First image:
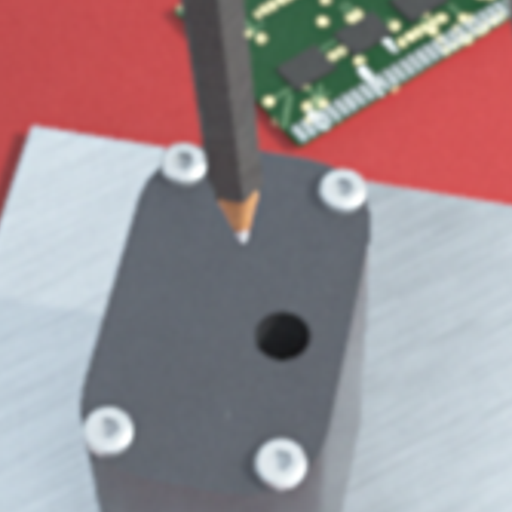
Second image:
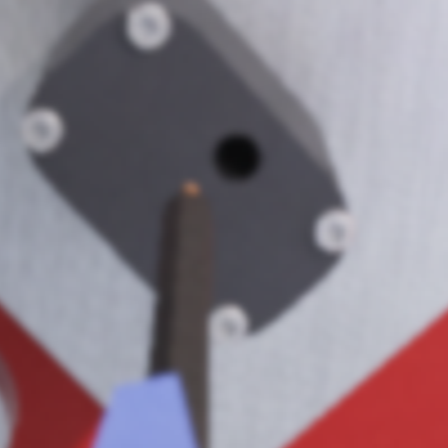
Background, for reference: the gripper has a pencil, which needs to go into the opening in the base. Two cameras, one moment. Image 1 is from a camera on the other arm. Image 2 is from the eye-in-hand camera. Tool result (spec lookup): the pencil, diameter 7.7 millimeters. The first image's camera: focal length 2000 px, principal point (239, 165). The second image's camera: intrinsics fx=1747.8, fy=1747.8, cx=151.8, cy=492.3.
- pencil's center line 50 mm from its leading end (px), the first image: (213, 18)
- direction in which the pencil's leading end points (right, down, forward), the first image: [0.07, 0.55, 0.83]

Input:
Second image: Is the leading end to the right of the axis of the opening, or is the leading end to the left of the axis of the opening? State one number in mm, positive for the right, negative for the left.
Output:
-8

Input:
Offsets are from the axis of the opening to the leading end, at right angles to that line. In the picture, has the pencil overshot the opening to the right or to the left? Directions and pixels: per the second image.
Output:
It has overshot to the left.
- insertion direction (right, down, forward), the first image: [0.03, 0.56, 0.83]
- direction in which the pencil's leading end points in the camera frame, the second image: [0.03, -0.42, 0.90]
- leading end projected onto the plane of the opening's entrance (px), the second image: (189, 163)
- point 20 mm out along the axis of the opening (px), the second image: (239, 184)
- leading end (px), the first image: (242, 239)
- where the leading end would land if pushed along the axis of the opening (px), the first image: (245, 301)
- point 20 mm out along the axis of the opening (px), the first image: (281, 263)
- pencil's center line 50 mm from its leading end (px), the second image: (183, 287)
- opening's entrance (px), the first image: (282, 336)
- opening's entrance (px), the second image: (237, 157)

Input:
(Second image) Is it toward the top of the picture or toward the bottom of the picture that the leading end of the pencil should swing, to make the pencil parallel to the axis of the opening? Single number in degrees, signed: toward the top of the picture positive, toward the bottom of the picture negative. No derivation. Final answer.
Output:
-2

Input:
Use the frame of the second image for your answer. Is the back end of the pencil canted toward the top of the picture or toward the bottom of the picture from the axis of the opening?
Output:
down
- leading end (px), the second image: (189, 186)

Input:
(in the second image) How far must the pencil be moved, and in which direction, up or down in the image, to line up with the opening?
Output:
1 mm up

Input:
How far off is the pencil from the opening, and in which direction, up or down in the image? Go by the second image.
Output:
1 mm down

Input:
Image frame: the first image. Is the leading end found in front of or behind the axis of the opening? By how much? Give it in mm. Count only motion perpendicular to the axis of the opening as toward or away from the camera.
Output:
behind, 6 mm
